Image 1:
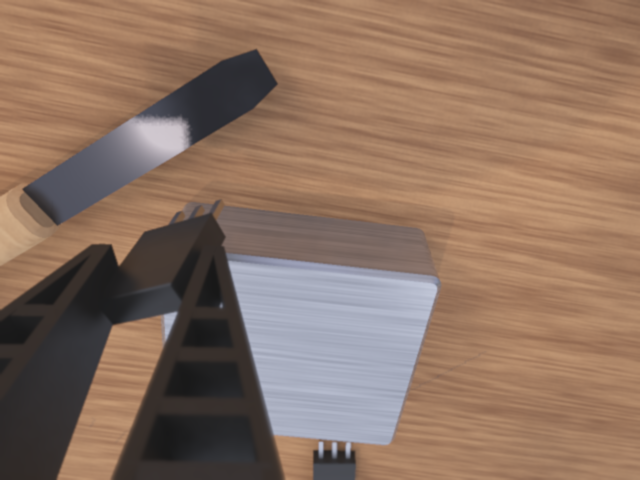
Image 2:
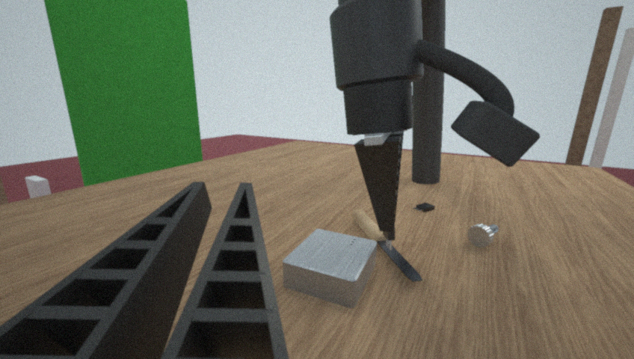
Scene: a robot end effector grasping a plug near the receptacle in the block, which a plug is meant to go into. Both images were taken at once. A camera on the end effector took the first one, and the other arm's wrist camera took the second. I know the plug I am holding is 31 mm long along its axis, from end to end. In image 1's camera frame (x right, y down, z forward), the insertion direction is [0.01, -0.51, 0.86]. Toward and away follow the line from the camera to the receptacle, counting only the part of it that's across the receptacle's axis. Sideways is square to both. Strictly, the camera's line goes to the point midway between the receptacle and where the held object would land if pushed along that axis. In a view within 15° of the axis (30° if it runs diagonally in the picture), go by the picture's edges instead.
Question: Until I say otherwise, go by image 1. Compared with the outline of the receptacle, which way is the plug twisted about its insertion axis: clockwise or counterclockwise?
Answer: It's twisted counterclockwise.
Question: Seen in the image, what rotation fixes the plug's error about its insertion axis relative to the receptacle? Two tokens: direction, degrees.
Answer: clockwise 28
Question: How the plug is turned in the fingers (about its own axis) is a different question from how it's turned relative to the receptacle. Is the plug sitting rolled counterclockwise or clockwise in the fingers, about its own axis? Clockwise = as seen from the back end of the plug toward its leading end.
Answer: counterclockwise
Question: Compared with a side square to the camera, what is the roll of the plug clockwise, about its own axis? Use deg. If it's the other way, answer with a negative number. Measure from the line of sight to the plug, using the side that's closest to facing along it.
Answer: +35
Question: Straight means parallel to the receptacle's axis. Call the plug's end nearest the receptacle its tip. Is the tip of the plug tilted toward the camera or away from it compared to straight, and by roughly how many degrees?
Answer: Toward the camera, 8°
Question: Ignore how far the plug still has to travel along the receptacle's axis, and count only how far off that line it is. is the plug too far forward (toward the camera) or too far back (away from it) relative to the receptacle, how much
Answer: too far forward, 31 mm
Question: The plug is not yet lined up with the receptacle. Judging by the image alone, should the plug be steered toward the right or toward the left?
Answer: Toward the right
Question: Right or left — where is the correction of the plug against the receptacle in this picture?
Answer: Right
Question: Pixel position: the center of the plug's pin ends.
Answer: (200, 208)
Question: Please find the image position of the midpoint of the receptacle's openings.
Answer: (207, 321)
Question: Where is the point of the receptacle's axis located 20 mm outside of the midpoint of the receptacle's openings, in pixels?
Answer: (187, 380)
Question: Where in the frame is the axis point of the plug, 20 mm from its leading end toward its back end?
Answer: (165, 265)
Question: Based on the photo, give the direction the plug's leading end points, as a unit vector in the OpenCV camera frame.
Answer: [0.13, -0.59, 0.80]
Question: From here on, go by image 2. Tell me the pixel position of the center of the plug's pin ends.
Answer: (388, 247)
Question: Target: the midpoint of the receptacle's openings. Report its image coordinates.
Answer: (352, 241)
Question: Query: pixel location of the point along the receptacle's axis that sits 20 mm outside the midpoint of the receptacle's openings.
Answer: (353, 221)
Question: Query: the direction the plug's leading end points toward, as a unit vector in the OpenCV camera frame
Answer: [0.04, 0.99, 0.13]
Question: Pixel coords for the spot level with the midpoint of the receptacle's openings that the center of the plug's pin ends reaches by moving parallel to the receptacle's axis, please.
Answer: (388, 248)
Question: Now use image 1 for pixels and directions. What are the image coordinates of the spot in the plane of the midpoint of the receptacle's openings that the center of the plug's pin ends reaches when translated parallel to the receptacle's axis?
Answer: (201, 206)
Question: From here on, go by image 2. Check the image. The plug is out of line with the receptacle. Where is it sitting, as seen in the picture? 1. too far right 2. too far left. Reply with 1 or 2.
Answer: 1
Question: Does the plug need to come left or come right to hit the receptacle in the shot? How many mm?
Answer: Left, 32 mm
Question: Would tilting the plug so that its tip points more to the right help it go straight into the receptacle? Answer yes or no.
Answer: no
